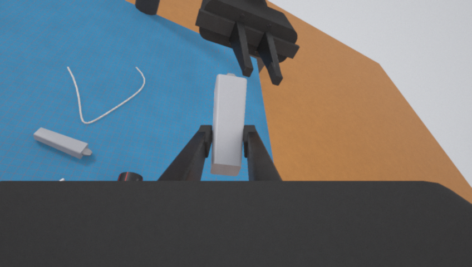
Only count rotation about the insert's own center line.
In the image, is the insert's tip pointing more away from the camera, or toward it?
Away

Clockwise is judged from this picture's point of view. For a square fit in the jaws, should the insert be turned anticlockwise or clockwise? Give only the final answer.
Anticlockwise
